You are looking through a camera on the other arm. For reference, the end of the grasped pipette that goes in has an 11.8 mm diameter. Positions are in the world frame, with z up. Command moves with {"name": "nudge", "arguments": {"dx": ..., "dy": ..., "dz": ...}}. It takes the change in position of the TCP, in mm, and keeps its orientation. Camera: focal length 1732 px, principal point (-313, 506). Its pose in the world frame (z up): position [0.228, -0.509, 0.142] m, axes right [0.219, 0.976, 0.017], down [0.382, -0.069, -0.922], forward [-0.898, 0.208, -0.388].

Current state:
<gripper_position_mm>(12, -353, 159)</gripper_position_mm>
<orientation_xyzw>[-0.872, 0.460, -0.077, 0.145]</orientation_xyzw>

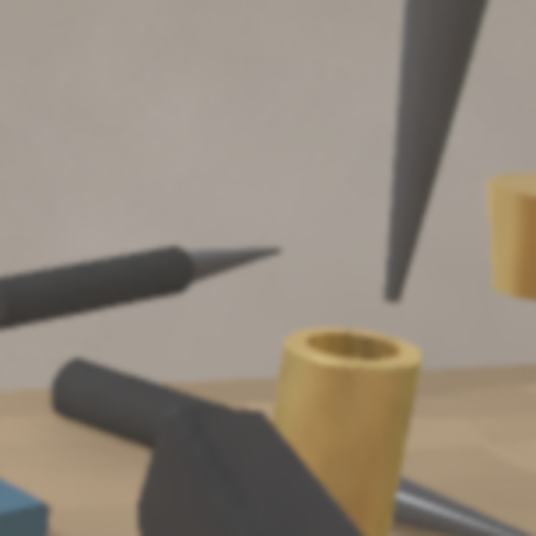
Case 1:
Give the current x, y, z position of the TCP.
(12, -353, 159)
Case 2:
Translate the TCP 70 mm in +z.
{"name": "nudge", "arguments": {"dx": 0, "dy": 0, "dz": 70}}
